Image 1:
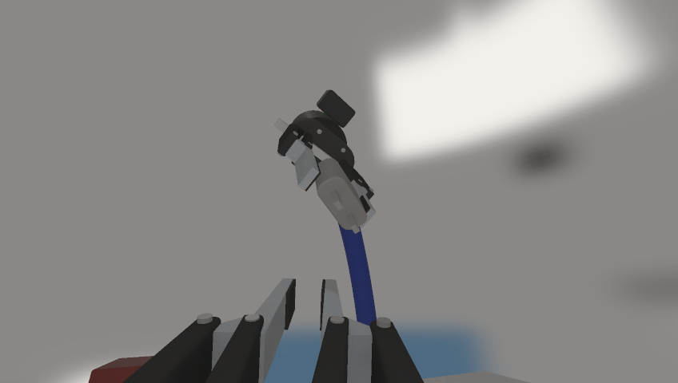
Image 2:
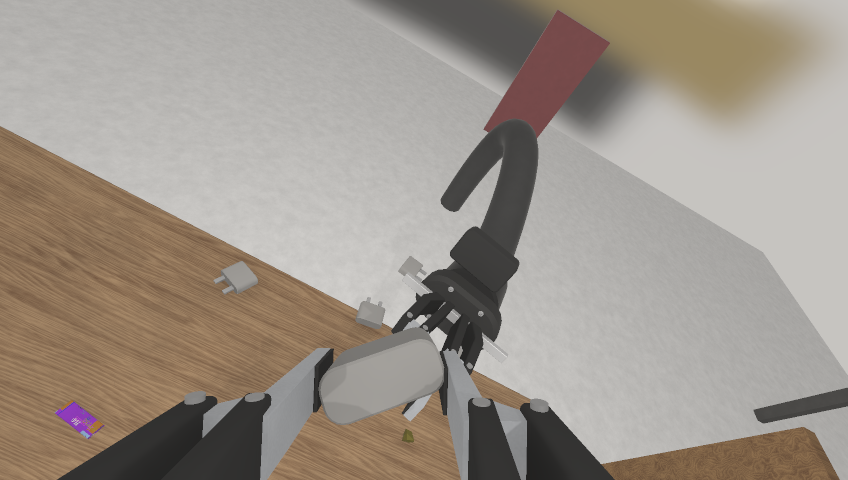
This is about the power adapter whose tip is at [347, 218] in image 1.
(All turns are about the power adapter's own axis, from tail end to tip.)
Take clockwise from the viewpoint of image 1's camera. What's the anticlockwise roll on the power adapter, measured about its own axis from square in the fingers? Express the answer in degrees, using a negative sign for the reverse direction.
-20
